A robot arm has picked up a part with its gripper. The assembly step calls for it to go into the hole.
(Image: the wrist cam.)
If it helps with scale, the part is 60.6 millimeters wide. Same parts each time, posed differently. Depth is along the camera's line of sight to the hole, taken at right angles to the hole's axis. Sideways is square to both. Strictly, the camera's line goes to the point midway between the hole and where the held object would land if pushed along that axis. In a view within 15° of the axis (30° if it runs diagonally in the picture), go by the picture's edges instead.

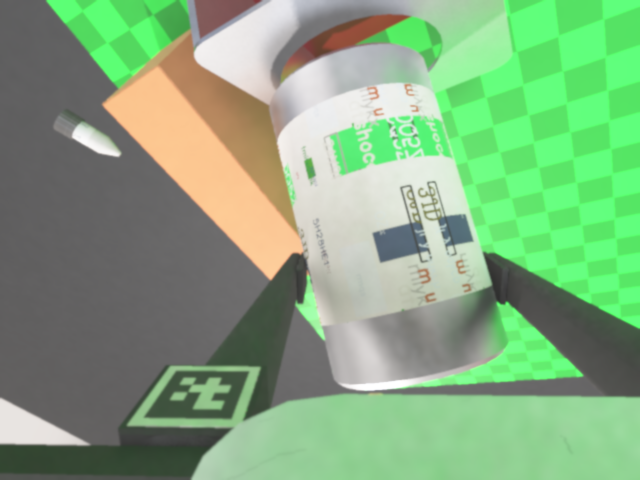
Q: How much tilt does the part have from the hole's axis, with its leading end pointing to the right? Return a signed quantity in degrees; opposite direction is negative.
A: -3
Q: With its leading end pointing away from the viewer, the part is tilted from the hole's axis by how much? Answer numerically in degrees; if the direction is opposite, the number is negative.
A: -2
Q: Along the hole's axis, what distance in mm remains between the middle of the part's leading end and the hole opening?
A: 6.3 mm

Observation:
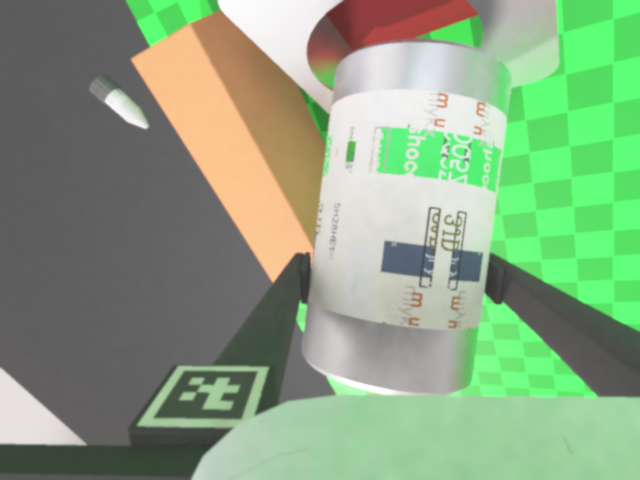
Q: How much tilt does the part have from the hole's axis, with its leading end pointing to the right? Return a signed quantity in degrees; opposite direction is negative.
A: 10
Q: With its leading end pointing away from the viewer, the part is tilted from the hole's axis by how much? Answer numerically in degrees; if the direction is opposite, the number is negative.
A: -14
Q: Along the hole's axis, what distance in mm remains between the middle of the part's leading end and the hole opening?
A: 9.3 mm

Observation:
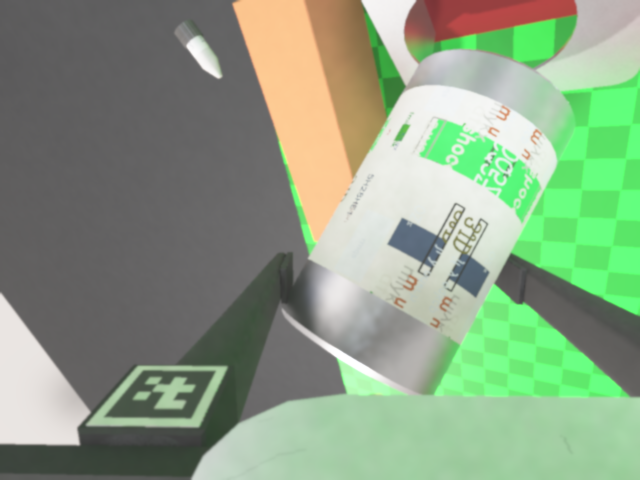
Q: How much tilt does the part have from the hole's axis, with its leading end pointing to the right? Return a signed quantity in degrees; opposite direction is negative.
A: 20
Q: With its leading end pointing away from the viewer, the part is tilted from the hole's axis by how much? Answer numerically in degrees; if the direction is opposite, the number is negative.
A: -2
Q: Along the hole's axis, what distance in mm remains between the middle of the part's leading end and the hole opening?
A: 29.8 mm

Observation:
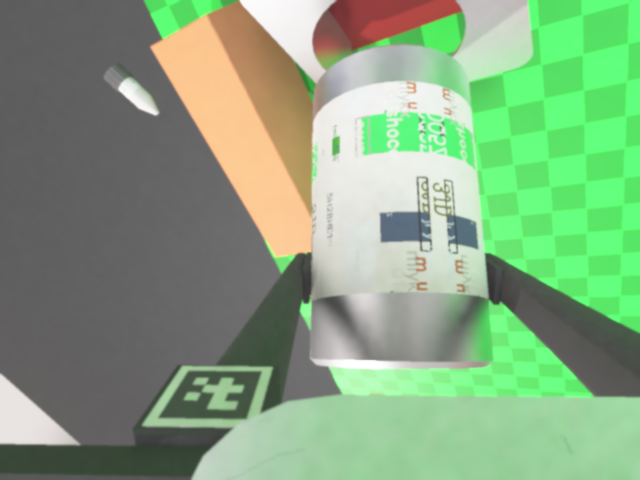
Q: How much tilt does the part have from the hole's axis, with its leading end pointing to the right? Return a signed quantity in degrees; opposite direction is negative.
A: 0
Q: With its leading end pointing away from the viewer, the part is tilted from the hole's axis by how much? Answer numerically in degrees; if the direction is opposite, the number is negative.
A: 0
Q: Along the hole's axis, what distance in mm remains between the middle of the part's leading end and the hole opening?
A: 23.5 mm

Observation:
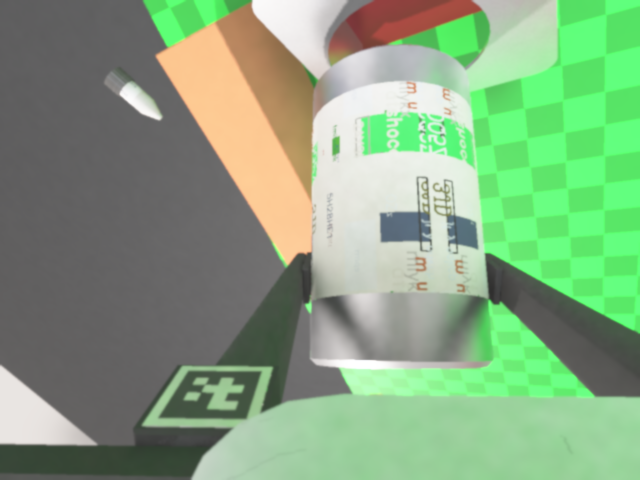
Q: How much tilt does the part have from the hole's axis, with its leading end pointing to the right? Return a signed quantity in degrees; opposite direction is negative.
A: 1
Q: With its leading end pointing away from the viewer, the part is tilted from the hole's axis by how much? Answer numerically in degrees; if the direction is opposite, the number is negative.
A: 2
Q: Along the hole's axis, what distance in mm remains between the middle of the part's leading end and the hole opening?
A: 15.1 mm

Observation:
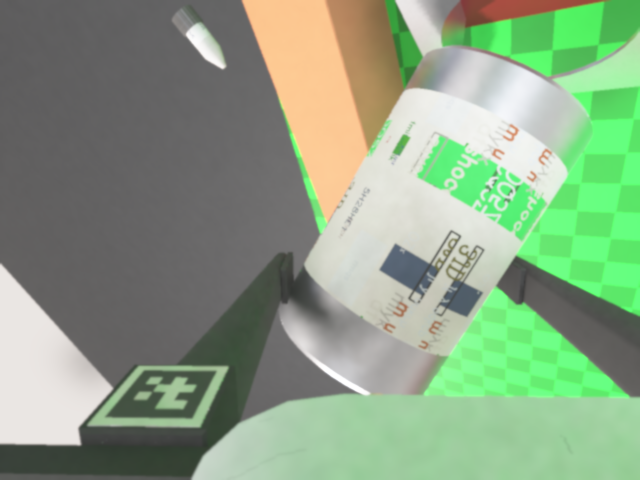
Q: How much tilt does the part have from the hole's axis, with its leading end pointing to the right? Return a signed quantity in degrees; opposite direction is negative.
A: 26
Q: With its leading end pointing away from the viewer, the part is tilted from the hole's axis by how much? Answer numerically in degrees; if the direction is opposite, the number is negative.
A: -6
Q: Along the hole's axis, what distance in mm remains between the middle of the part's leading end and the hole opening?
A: 23.8 mm

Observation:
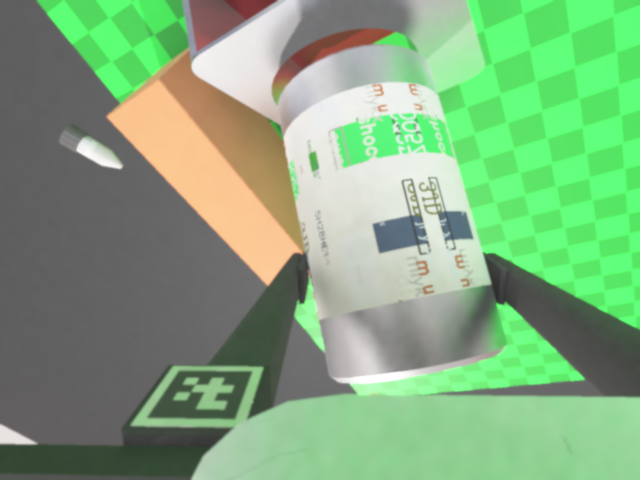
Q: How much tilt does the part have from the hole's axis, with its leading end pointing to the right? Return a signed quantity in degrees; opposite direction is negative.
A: 0
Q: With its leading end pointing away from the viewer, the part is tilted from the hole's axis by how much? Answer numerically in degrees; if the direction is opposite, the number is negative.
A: 0
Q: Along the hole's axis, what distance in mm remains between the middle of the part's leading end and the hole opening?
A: 10.8 mm

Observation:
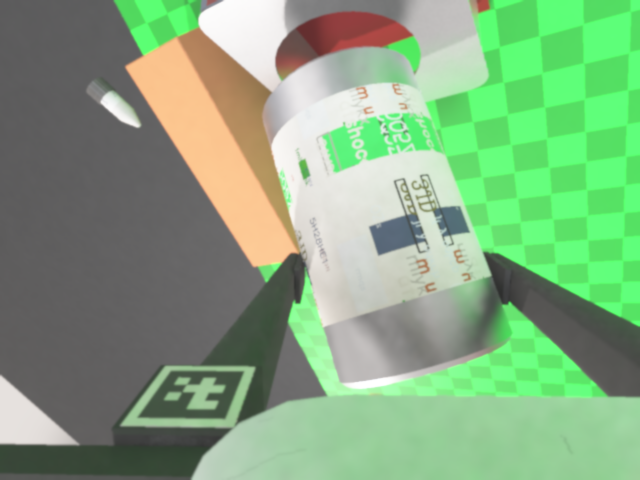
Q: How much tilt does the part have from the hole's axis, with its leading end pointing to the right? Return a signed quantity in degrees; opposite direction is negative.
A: -17
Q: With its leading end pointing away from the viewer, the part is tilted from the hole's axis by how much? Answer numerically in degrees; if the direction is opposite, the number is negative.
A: -3
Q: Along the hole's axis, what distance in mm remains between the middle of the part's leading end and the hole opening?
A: 22.0 mm
